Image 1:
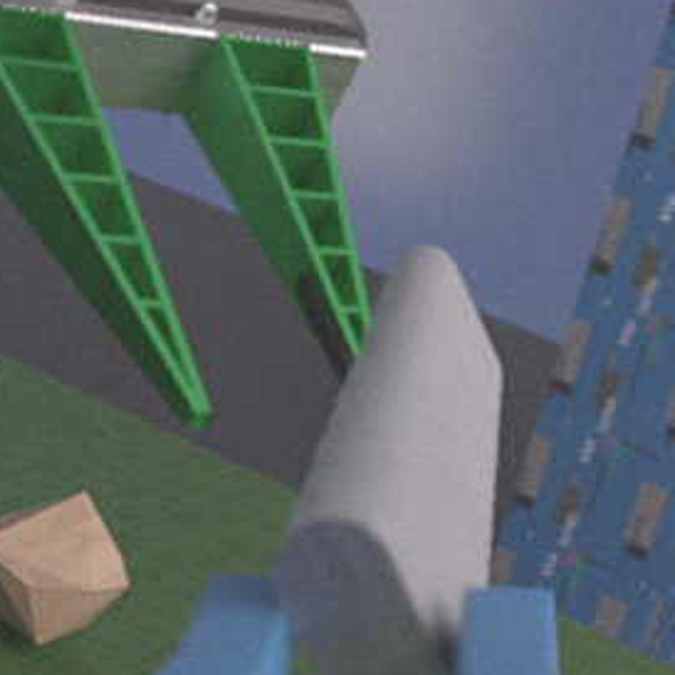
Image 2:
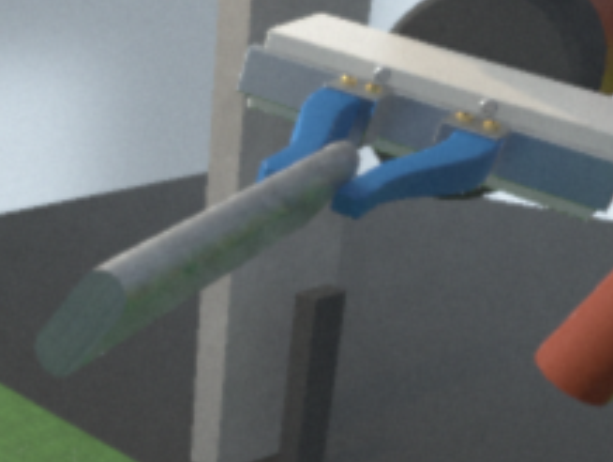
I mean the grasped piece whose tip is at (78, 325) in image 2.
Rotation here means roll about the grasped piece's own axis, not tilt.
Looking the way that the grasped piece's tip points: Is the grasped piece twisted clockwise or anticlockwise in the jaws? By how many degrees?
anticlockwise, 25°

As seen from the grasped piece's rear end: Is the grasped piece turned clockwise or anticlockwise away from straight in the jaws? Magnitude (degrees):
anticlockwise, 25°

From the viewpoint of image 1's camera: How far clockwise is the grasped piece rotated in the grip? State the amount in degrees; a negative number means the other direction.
-25
